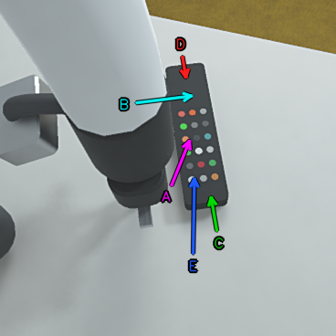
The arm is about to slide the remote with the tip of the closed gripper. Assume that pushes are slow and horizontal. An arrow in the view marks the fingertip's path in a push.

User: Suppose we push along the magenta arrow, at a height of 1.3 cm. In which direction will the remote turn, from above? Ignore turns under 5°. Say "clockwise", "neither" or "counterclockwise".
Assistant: counterclockwise
